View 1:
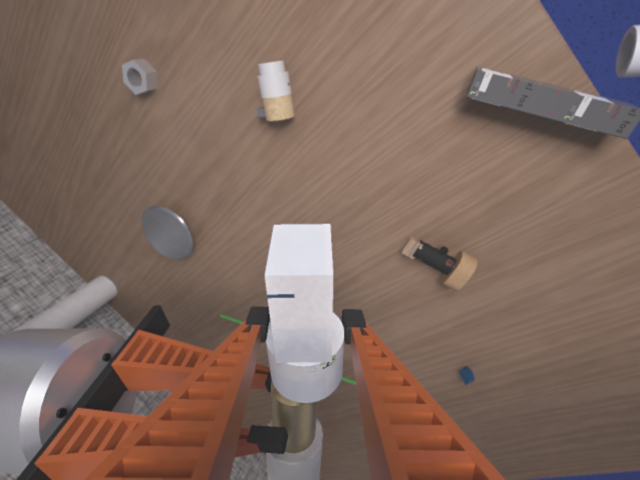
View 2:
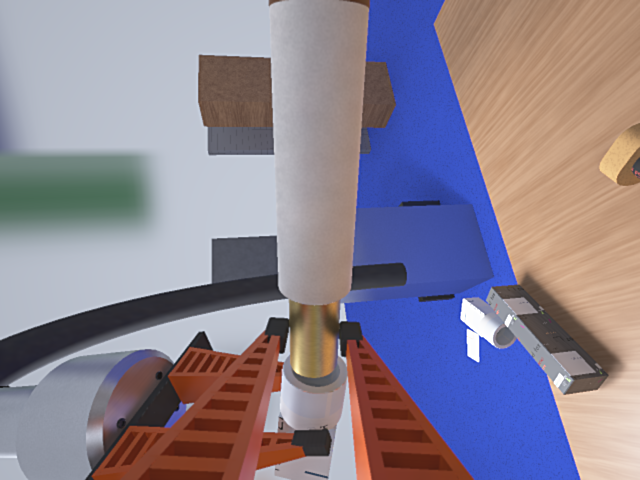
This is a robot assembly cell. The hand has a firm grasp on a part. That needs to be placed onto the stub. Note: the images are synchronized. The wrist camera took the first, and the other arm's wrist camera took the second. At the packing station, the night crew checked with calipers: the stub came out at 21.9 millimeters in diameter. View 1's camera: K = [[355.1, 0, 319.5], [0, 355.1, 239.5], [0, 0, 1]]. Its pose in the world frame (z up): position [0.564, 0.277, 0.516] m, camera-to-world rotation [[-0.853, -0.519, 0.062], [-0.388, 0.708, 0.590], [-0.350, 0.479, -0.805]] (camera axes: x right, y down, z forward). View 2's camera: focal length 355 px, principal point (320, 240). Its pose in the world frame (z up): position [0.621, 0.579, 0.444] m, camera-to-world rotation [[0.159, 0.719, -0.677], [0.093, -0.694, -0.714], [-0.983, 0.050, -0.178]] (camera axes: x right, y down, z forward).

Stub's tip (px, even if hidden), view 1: (294, 381)
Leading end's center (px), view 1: (306, 369)
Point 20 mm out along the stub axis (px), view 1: (295, 350)
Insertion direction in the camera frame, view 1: [-0.04, 0.85, 0.52]
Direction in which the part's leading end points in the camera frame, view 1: [0.01, 0.82, 0.58]
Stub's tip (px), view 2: (313, 362)
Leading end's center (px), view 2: (315, 368)
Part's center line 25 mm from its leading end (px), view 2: (311, 406)
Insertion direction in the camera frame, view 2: [0.02, -0.91, -0.41]
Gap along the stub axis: 8 mm
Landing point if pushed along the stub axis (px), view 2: (315, 355)
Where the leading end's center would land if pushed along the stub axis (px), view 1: (306, 381)
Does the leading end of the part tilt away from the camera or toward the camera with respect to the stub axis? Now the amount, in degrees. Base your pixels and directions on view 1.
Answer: 4 degrees away
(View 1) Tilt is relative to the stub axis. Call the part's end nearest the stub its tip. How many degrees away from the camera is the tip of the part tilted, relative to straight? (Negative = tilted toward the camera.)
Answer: 4°
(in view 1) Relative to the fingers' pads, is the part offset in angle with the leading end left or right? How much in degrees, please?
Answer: 3 degrees right
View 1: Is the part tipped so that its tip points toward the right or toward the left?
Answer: Its tip points toward the right.
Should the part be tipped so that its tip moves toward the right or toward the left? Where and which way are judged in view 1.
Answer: Its tip should move toward the left.
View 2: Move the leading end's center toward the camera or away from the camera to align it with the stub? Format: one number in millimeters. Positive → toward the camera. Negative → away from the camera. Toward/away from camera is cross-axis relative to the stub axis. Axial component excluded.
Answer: 5
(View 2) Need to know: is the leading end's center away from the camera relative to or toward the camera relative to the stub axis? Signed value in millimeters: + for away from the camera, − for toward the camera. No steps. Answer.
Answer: 5
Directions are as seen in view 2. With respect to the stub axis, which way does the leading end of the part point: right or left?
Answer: Right
